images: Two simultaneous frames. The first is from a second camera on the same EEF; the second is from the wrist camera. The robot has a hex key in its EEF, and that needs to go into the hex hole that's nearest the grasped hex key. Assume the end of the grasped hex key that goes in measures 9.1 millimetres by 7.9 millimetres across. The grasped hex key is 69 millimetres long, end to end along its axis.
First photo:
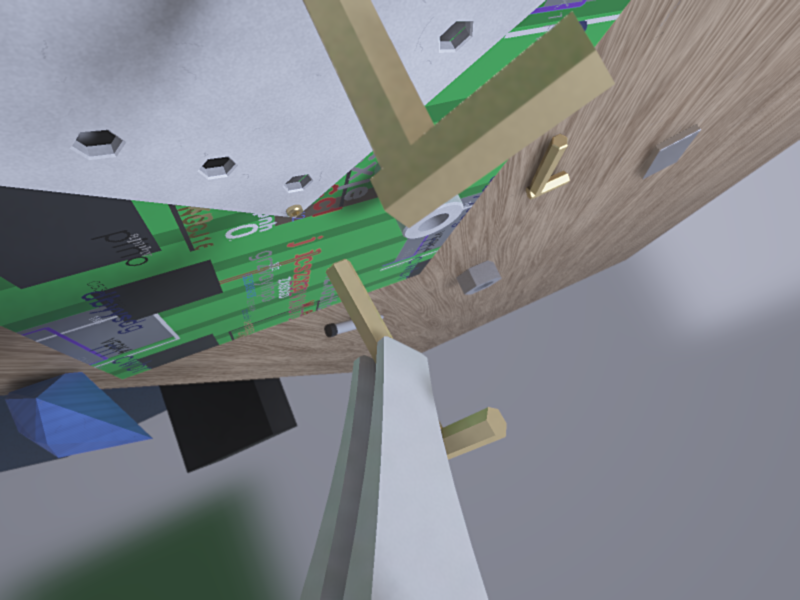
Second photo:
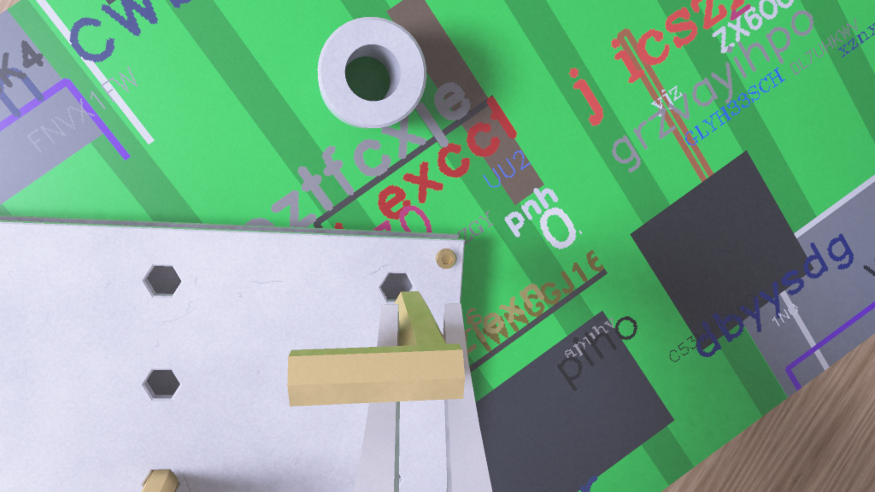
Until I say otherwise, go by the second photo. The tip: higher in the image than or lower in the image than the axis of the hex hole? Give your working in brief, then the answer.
Tip at [410, 306], hex hole at [397, 287]
Gap along the axis ≈ 30.7 mm
Pushed straight in, it lands at [397, 281]
Its miss has a component of 6.7 px up in the image
Scale that way ≈ 3.34 px/mm
Offset = 6.7 / 3.34 = 2.0 mm
So: Higher
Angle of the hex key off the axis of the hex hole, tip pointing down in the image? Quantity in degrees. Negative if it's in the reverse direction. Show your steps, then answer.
Tip at [410, 306]
50 mm back along its center line: [425, 351]
If it were straight, that would be at [442, 373]
The difference has a component of 22.4 px up in the image
At about 5.31 px/mm, that's 22.4 / 5.31 = 4.2 mm
Its back end leans asin(4.2 / 50) = 5° that way, so its tip points down in the image
So: 5
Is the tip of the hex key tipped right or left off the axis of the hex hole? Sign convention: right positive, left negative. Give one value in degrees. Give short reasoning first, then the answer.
Tip at [410, 306]
50 mm back along its center line: [425, 351]
If it were straight, that would be at [442, 373]
The difference has a component of 16.0 px left
At about 5.46 px/mm, that's 16.0 / 5.46 = 2.9 mm
Its back end leans asin(2.9 / 50) = 3° that way, so its tip points right
So: 3
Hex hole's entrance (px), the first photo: [298, 183]
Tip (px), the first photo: [337, 265]
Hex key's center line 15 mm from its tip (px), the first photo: [359, 305]
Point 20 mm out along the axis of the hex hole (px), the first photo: [320, 236]
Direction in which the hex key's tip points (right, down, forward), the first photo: [-0.49, -0.86, 0.16]
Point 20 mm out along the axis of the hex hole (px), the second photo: [404, 304]
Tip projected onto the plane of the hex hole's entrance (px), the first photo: [302, 184]
